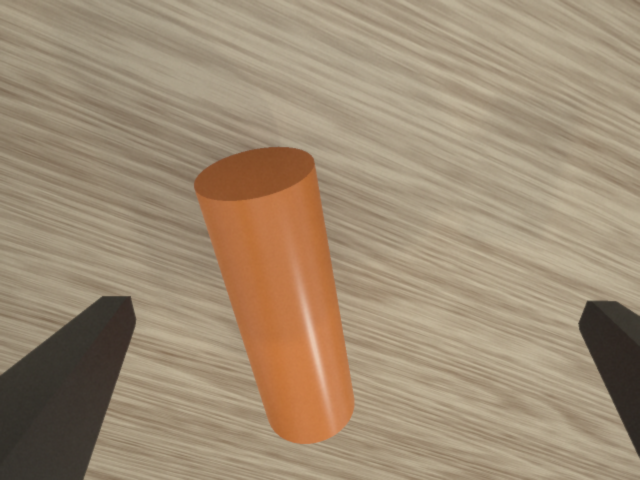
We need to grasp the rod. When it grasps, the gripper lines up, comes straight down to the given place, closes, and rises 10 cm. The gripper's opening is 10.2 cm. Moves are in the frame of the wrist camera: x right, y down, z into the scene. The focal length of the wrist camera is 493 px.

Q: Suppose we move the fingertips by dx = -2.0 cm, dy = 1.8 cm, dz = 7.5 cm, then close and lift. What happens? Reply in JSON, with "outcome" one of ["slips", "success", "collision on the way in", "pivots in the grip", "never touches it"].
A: {"outcome": "success"}
